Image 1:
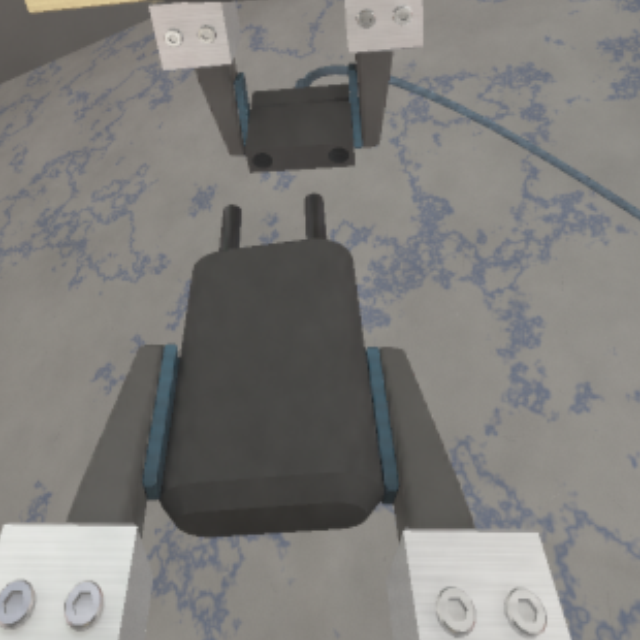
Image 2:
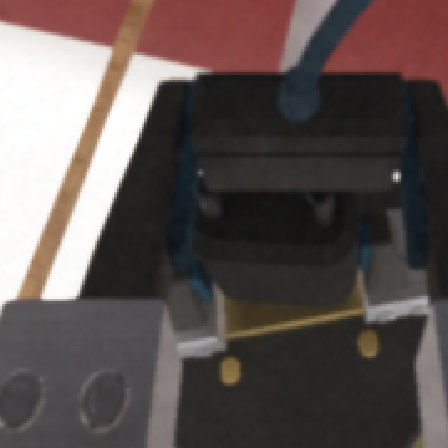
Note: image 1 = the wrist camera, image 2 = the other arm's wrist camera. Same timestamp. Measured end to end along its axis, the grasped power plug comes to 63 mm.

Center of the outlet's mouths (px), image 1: (300, 158)
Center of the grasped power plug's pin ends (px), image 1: (272, 204)
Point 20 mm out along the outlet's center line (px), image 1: (298, 219)
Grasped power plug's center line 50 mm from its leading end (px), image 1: (270, 428)
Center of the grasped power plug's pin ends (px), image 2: (261, 187)
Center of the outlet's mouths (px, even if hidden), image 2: (298, 161)
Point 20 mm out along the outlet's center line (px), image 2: (298, 196)
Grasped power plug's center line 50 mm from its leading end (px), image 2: (282, 254)
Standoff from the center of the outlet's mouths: 15 mm
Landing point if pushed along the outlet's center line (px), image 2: (258, 160)
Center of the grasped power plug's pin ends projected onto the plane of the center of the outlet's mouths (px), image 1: (276, 160)

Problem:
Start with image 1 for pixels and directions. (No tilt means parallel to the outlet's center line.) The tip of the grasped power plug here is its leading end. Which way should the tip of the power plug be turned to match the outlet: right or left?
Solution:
Right

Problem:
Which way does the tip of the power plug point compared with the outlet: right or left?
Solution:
Left

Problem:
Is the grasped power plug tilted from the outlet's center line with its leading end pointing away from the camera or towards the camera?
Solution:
Away

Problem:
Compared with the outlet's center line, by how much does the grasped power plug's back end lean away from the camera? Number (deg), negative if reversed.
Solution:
-2

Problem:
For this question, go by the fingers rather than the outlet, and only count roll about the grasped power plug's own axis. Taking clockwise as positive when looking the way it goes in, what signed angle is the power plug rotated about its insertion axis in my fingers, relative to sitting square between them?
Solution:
-12°

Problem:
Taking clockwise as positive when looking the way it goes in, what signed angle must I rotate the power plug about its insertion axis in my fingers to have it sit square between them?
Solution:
12°

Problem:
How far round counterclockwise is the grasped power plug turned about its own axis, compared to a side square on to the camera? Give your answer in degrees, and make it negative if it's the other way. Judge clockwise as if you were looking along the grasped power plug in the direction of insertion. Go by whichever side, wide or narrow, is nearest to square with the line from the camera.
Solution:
12

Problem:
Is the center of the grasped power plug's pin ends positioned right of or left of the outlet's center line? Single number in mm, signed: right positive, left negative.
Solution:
-6

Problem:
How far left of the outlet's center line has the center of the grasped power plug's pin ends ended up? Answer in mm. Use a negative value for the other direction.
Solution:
6

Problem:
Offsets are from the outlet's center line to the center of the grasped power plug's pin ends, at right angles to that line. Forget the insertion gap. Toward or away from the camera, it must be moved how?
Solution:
Toward the camera

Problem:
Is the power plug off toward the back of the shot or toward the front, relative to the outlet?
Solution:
Toward the back

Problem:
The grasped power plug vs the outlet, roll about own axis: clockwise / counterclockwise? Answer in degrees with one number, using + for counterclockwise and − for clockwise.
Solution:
3

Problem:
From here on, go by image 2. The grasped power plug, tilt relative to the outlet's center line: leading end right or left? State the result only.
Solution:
Left

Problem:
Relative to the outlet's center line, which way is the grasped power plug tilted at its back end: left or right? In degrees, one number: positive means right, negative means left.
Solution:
3
